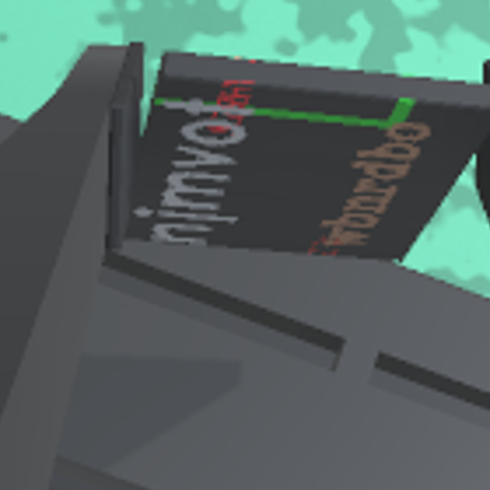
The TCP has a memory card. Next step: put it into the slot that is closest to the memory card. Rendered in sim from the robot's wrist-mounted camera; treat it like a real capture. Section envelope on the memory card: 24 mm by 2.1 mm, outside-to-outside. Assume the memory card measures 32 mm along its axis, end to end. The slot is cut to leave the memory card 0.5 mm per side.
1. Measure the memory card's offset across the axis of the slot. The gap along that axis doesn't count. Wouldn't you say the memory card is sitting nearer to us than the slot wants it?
No
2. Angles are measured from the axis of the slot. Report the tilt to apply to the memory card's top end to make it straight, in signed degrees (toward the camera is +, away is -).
+3°
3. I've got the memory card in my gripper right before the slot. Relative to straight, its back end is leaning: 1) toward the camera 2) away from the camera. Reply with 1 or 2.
2
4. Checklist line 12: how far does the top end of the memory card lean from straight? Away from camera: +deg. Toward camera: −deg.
3°
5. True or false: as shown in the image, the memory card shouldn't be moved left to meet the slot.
False
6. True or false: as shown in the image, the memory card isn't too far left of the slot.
True
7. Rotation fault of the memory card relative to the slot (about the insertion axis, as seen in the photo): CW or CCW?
CCW
